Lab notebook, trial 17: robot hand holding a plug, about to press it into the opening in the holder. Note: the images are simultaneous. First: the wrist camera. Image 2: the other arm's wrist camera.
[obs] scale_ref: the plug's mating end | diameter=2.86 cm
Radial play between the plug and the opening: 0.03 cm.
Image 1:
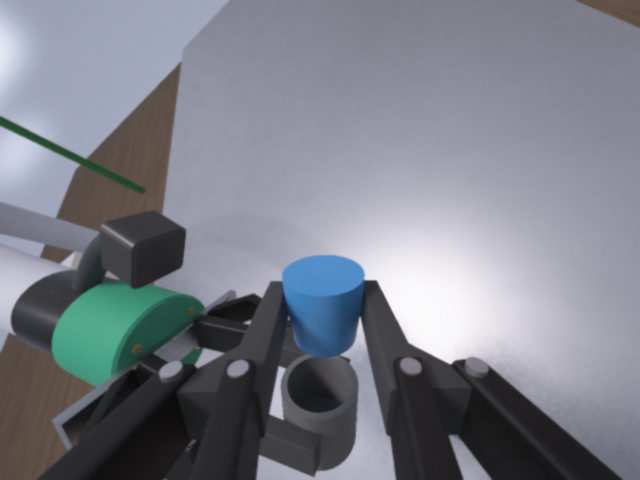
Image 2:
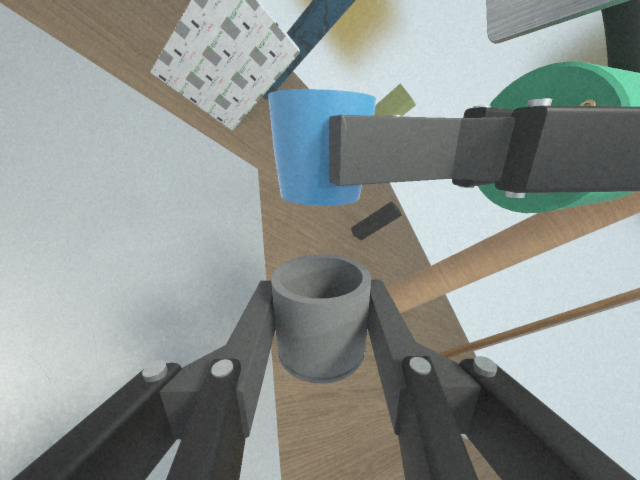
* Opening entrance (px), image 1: [319, 381]
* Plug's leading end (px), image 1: [325, 333]
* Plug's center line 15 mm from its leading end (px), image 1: [324, 302]
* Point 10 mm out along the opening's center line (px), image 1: [319, 364]
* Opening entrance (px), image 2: [321, 274]
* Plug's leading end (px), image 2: [320, 195]
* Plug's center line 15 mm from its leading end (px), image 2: [321, 147]
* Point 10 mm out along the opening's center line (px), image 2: [321, 249]
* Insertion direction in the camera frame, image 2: [0.00, 0.93, 0.37]
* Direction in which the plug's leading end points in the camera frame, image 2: [-0.03, 0.93, 0.38]
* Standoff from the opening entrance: 28 mm
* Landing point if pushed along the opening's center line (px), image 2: [320, 271]
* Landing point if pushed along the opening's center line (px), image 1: [325, 383]
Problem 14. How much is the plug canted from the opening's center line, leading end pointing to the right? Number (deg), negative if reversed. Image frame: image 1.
1
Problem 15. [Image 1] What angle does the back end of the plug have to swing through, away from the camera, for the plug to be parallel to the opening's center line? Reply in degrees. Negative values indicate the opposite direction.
1
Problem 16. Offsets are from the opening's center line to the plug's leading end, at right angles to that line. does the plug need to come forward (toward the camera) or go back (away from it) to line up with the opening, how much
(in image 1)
back, 1 mm
